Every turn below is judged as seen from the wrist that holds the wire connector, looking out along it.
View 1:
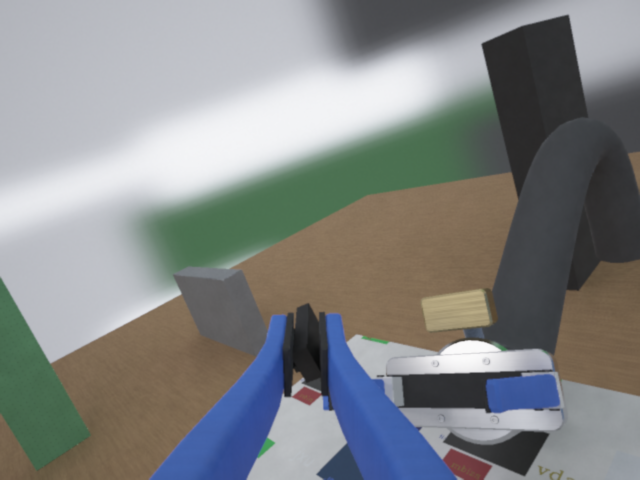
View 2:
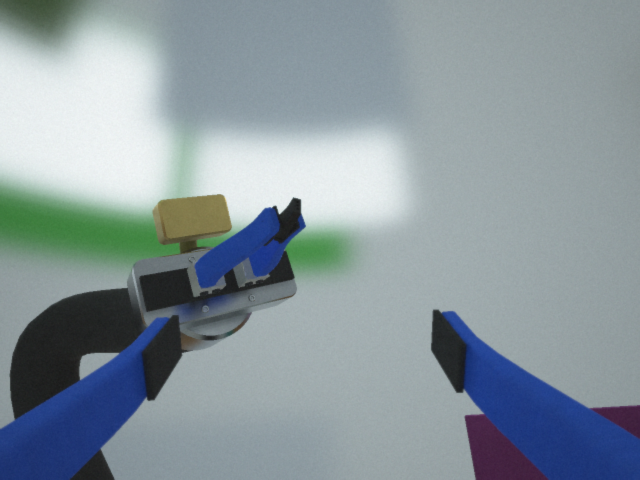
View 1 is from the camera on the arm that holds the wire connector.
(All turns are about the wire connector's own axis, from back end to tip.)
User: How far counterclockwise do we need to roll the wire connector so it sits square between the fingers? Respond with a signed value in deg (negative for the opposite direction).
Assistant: -24
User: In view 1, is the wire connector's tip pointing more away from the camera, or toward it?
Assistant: Away
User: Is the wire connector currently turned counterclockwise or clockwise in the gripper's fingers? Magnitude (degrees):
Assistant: 24 degrees counterclockwise
